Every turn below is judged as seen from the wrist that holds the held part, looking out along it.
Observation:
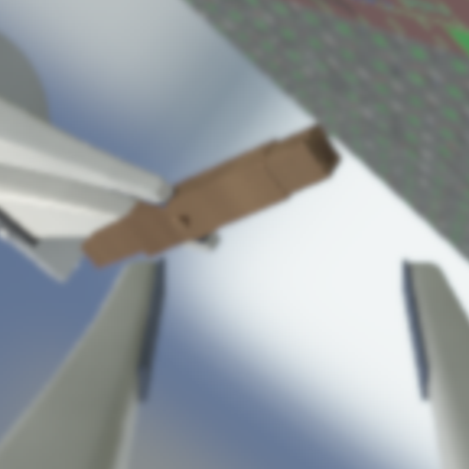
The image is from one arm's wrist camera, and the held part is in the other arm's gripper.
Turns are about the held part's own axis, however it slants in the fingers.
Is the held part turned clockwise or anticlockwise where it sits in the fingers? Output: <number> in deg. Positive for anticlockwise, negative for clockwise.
19
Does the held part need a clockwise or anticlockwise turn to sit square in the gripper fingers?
clockwise
